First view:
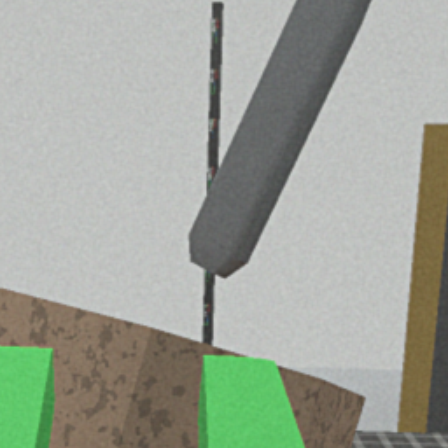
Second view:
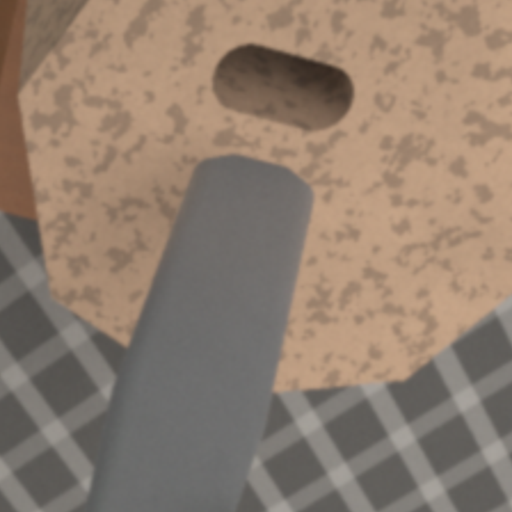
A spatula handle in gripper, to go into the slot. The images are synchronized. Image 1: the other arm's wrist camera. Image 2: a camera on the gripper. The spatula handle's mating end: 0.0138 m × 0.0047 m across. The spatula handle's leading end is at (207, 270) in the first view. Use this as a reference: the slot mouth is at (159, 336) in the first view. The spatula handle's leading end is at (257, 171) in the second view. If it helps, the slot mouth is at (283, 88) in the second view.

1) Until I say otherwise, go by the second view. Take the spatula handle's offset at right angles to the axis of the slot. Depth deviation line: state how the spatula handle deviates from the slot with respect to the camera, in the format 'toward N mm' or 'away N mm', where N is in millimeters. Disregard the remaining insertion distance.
away 1.9 mm
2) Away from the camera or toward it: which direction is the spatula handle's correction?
Toward the camera.
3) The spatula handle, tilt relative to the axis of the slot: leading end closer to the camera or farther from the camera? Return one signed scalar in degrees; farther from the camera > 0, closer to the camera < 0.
+6
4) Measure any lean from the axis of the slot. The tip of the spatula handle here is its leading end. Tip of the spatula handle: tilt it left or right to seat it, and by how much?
Left by 11°
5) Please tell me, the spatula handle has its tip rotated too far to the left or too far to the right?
Too far to the right.
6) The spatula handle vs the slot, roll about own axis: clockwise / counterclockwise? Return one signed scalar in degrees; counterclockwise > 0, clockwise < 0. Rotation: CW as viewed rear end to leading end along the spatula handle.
+7
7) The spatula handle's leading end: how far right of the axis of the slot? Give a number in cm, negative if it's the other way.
-0.45
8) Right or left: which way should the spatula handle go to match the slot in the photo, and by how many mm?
Right, 4.5 mm
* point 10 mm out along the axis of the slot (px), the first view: (175, 280)
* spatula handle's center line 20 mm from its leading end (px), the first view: (258, 161)
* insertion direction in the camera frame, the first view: [-0.28, 0.96, 0.05]
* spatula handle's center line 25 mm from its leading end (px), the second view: (223, 288)
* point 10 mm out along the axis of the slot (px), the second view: (292, 130)
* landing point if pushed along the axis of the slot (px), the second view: (248, 114)
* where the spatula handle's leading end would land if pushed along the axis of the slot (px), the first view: (186, 343)
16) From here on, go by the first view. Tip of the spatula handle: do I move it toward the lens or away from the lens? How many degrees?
Toward the lens, 10°
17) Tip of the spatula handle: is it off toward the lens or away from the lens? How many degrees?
Away from the lens, 10°
